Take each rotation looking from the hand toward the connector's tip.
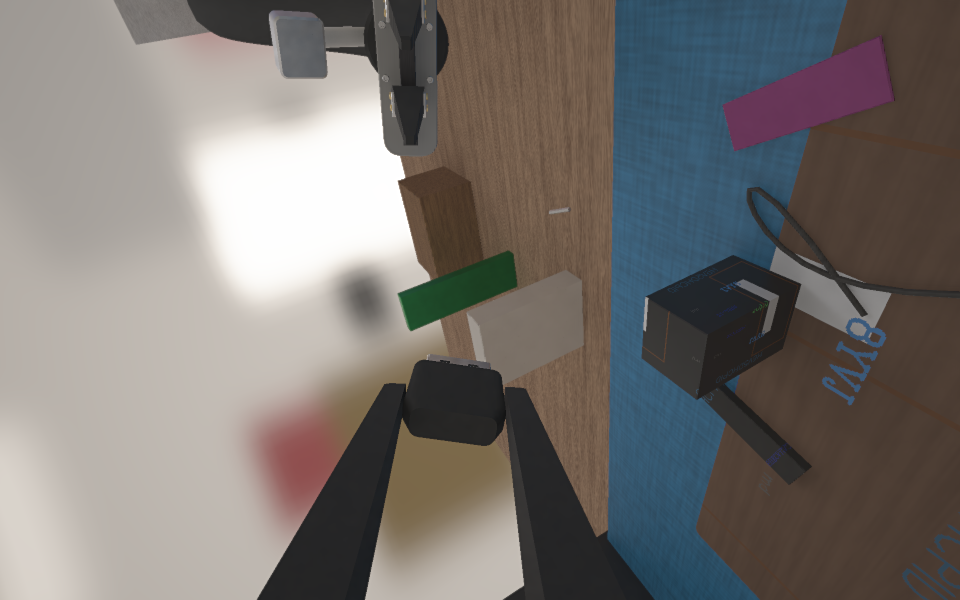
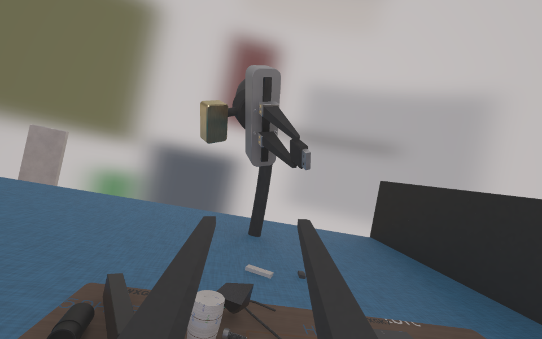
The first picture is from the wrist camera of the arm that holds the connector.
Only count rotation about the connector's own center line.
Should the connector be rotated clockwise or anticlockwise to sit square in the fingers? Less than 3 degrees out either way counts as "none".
anticlockwise
